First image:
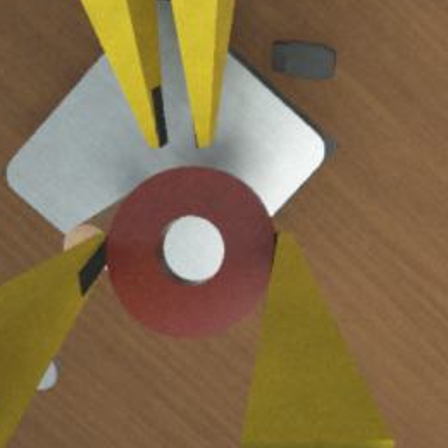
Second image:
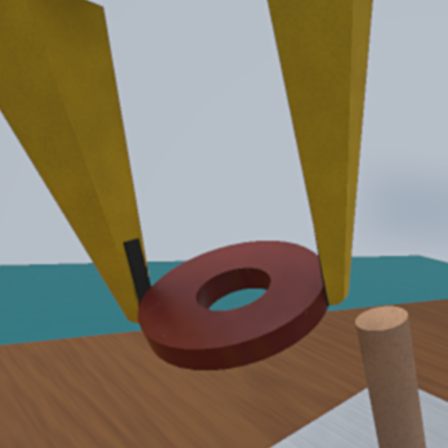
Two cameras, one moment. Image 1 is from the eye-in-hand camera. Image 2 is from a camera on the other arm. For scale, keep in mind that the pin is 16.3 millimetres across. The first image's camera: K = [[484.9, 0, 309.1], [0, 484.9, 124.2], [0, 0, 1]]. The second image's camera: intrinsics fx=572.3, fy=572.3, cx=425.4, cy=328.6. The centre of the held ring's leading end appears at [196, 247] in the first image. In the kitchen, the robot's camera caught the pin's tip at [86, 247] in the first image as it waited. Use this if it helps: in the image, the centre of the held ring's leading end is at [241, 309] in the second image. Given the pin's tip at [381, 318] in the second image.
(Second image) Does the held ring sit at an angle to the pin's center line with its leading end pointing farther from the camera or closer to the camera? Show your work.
Leading end at [241, 309]
10 mm back along its center line: [231, 282]
If it were straight, that would be at [233, 279]
The difference has a component of 2.3 px closer to the camera
At about 1.21 px/mm, that's 2.3 / 1.21 = 1.9 mm
Its tail end leans asin(1.9 / 10) = 11° that way, so its leading end points farther from the camera
Final answer: Farther

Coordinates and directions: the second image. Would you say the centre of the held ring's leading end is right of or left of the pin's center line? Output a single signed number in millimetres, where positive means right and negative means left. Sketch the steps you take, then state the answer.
Leading end at [241, 309], pin at [381, 318]
Gap along the axis ≈ 8.5 mm
Pushed straight on, it lands at [248, 334]
Its miss has a component of 132.9 px left
Scale that way ≈ 3.31 px/mm
Offset = 132.9 / 3.31 = 40.2 mm
Final answer: -40.2

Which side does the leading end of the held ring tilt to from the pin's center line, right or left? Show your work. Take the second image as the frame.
Leading end at [241, 309]
10 mm back along its center line: [231, 282]
If it were straight, that would be at [233, 279]
The difference has a component of 1.5 px left
At about 3.57 px/mm, that's 1.5 / 3.57 = 0.4 mm
Its tail end leans asin(0.4 / 10) = 2° that way, so its leading end points right
Final answer: Right

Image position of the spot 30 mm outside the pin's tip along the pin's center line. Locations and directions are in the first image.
[38, 282]

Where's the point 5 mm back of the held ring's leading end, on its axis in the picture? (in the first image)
[192, 249]

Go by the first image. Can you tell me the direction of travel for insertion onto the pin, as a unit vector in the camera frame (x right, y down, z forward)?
[0.01, -0.09, 1.00]

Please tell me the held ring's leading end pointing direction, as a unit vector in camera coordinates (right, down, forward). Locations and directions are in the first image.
[0.02, 0.10, 0.99]

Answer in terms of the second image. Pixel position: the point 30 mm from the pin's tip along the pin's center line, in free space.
[366, 223]

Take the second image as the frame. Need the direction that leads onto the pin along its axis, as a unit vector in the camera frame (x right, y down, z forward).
[0.11, 0.88, 0.46]

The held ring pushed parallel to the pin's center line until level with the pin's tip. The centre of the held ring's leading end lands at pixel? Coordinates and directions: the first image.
[201, 238]

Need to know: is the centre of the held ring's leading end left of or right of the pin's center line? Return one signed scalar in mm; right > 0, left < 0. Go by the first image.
41.0

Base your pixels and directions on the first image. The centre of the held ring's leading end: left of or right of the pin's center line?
Right

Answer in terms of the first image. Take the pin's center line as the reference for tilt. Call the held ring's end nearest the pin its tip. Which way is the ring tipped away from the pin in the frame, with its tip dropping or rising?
dropping
